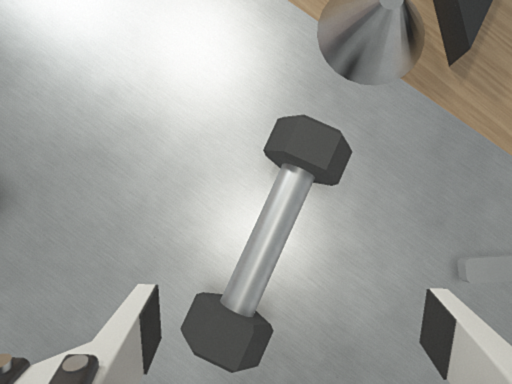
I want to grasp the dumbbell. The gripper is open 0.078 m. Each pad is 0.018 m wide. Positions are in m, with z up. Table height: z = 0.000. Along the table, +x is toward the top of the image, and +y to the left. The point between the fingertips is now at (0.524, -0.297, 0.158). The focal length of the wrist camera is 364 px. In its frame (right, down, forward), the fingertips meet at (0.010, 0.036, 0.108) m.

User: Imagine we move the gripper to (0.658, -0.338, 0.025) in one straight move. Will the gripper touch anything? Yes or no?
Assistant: No
